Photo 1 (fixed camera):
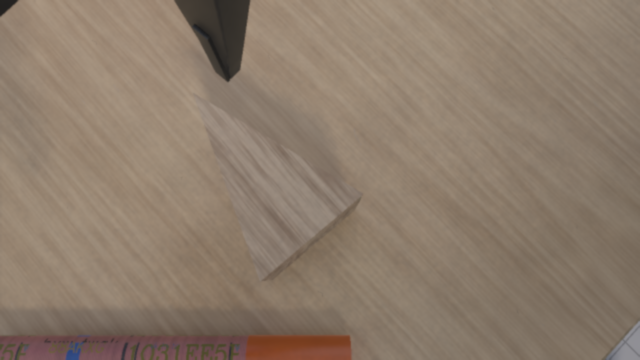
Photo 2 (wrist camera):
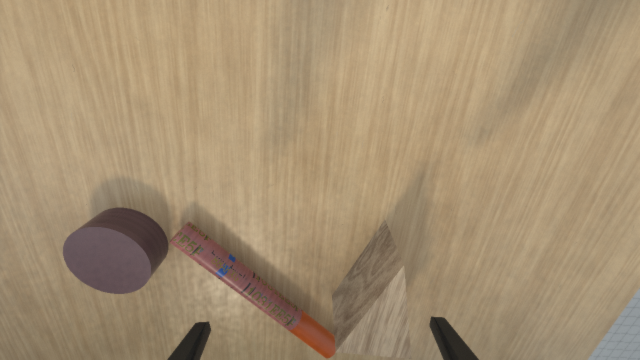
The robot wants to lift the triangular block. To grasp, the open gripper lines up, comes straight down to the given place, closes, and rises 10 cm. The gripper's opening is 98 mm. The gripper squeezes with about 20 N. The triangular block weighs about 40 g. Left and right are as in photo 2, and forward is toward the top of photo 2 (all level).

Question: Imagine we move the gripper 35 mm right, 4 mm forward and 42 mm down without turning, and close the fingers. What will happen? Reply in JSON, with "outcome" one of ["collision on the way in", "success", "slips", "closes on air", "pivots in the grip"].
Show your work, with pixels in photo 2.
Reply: Open fingertips: (295, 257) and (464, 253)
Their height above the table: 22 mm
Way in: clear.
The fingers overlap it by 21 mm from their tips.
Width at the pads: 9 mm
Once gripped, the pads press on it about 20° from head-on.
Weight: about 40 g
Center of mass: (375, 298), 35 mm horizontally from the middle of where it's gripped
The pads can hold that.
Answer: {"outcome": "success"}
